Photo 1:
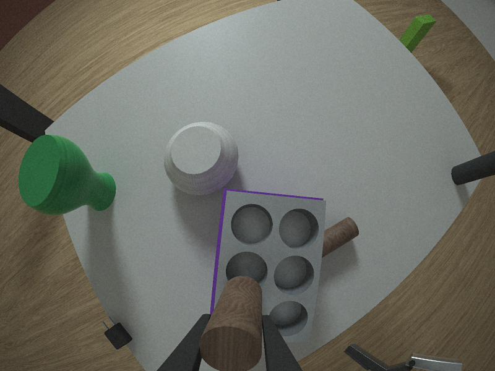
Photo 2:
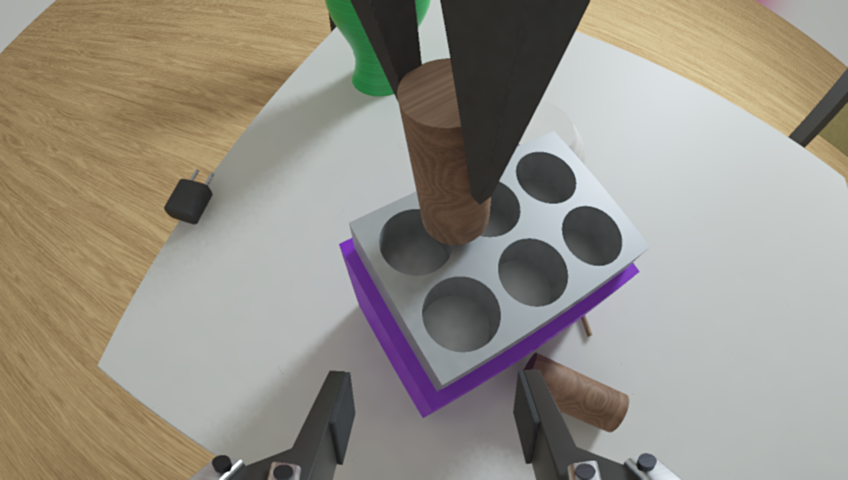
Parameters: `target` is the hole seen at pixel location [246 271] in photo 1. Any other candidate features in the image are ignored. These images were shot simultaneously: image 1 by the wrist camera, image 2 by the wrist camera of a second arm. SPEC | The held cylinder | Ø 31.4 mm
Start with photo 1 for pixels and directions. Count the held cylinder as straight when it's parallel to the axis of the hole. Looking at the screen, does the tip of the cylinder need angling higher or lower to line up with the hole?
Lower

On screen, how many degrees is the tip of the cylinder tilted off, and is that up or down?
7°, up

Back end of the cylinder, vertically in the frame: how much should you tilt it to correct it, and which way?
7°, up

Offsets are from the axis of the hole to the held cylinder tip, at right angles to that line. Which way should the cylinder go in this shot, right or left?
It should go right.

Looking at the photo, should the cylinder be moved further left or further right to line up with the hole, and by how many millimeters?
Further right, 3.3 mm

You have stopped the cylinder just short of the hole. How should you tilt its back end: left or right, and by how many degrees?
Right, 3°

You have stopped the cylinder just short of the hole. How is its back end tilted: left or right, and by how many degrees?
Left, 3°

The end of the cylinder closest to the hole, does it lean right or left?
It leans right.

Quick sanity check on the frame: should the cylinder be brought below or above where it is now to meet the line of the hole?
Above

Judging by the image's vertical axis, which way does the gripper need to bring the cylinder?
Up
